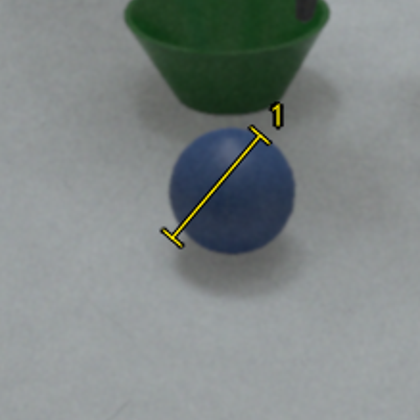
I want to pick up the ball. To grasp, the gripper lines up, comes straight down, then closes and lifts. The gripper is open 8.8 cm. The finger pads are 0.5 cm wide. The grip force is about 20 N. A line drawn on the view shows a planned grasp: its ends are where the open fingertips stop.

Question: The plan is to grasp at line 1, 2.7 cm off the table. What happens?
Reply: It's held firmly, and lifts cleanly.
